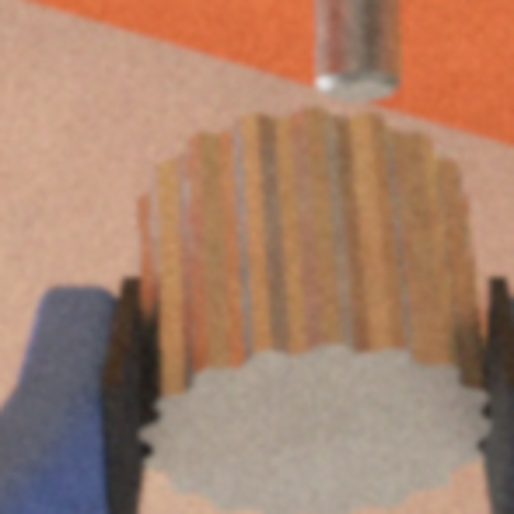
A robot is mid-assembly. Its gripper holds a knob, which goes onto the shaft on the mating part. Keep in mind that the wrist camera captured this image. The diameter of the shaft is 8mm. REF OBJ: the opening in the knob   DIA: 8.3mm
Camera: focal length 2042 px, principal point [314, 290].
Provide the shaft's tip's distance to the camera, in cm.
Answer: 19.0 cm
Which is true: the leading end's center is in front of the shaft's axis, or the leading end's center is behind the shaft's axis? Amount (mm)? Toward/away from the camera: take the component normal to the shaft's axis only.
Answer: behind, 0.2 mm
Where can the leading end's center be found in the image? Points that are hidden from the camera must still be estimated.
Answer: [301, 209]
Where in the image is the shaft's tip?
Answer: [359, 91]
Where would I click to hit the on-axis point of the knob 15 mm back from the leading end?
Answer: [311, 348]
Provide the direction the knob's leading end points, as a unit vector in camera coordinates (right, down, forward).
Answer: [-0.06, -0.83, 0.55]
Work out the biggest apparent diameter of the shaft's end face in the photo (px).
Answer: 69 px
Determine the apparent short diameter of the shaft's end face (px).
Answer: 19 px
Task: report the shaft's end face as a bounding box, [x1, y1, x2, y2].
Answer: [324, 81, 393, 101]
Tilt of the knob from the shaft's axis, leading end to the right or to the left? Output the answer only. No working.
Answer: left
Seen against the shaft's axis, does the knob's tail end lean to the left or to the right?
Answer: right
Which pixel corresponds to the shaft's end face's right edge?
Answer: [394, 91]
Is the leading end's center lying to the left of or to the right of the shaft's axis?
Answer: left
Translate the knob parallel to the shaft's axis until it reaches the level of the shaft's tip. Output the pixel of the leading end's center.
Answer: [300, 92]
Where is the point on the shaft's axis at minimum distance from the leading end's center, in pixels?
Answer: [360, 208]
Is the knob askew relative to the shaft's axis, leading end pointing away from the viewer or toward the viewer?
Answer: away
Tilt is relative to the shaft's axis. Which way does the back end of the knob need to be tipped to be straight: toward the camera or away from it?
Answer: The back end needs to be tipped away from the camera.
